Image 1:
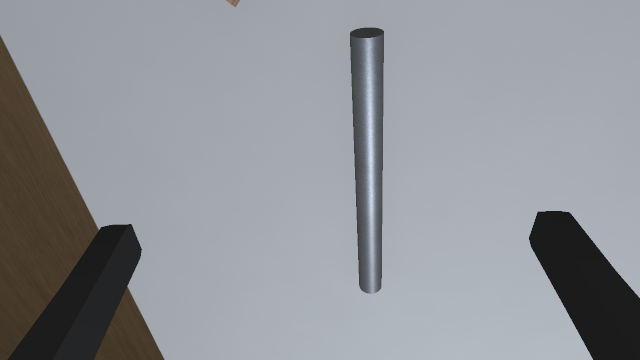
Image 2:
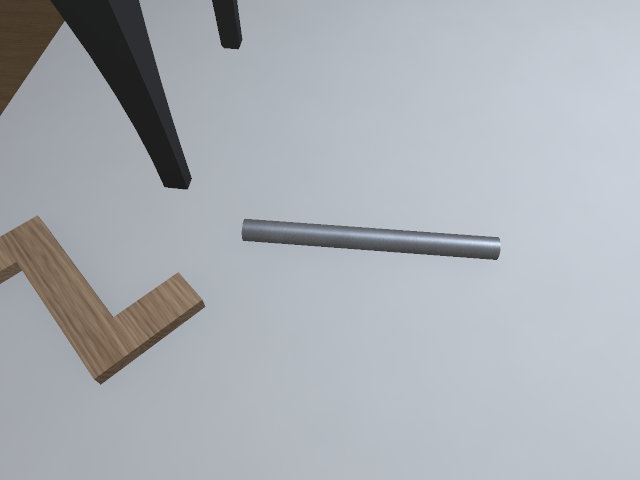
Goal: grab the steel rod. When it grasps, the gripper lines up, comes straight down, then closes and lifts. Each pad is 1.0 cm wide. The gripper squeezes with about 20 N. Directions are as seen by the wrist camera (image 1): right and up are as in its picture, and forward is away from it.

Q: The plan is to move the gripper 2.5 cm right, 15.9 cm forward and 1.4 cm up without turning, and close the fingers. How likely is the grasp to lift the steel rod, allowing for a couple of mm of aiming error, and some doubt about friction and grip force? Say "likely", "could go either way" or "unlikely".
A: likely

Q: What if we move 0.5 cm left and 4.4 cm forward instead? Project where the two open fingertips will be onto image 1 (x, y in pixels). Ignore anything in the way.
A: [177, 219] and [454, 211]

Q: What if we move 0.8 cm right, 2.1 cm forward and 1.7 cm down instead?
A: [193, 285] and [523, 276]
